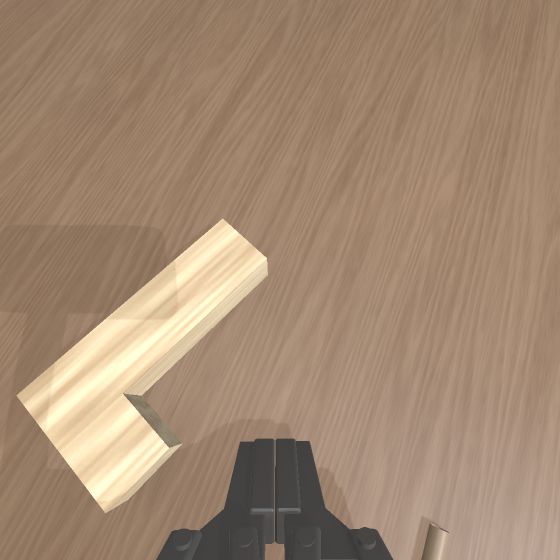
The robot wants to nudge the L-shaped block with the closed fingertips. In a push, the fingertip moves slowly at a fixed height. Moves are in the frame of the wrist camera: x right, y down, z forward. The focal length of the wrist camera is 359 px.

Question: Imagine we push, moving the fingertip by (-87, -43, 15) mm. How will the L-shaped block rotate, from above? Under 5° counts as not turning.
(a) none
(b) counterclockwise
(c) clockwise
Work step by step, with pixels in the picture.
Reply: The push goes from (274, 452) to (51, 324).
In the picture, it goes mostly left.
The center of mass is at (152, 349).
The push's line passes below the center of mass.
Pushing left, below the center of mass, turns it clockwise.
Answer: c
